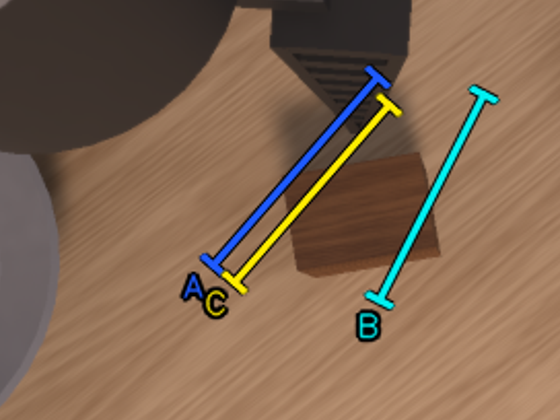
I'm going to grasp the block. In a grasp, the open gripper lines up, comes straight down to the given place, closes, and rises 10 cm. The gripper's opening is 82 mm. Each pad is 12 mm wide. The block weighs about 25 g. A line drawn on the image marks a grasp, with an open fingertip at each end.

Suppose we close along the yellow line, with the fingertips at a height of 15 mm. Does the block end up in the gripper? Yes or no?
No
